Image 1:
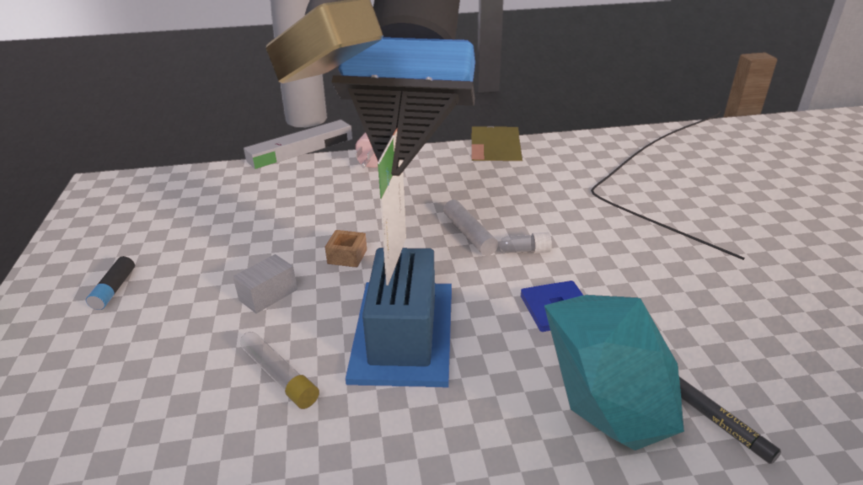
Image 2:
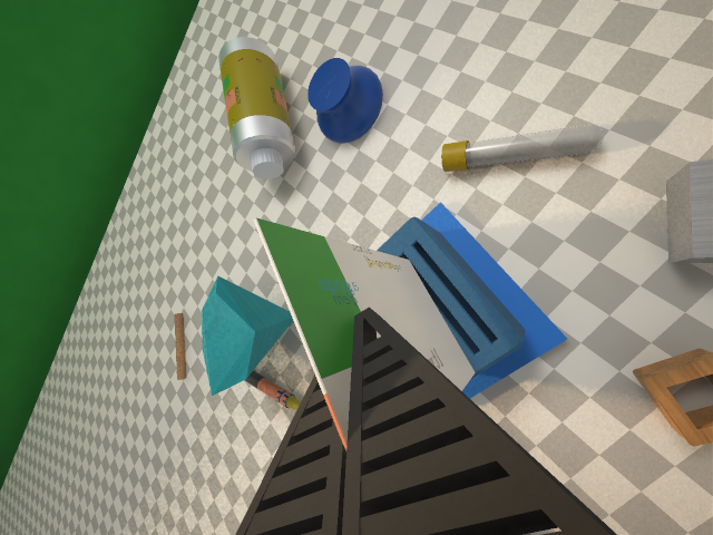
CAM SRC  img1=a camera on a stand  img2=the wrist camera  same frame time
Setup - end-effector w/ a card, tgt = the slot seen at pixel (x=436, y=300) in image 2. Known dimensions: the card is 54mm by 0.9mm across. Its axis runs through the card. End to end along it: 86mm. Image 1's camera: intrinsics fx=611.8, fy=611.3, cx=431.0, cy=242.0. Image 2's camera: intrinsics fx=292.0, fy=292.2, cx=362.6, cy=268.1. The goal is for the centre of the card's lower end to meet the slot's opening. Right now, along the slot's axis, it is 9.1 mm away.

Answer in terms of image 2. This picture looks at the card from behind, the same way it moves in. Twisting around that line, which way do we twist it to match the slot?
Counterclockwise.
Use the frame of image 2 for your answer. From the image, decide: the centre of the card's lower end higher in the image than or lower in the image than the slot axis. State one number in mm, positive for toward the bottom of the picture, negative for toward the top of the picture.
+5.6
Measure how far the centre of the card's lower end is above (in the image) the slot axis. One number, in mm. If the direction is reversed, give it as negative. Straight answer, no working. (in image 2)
-5.6
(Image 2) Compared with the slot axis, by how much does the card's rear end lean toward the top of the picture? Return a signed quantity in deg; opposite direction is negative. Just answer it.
0
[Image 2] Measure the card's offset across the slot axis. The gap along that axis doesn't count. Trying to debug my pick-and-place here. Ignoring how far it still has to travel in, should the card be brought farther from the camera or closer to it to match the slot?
Farther
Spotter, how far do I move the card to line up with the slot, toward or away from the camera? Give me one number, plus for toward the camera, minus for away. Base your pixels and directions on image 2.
-2.8 mm
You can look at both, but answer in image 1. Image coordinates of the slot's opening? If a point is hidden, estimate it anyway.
[396, 276]
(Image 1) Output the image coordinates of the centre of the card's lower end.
[396, 260]
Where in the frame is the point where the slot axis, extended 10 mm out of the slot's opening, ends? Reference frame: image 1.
[395, 264]
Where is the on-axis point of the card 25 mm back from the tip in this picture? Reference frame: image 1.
[395, 229]
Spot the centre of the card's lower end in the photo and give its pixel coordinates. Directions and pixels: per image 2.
[439, 312]
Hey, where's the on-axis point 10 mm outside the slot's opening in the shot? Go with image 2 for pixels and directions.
[429, 300]
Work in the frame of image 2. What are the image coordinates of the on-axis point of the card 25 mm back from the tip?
[419, 316]
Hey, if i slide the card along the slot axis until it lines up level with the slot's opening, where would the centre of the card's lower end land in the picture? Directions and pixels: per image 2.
[444, 311]
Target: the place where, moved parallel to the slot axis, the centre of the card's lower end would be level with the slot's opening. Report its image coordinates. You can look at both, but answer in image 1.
[397, 271]
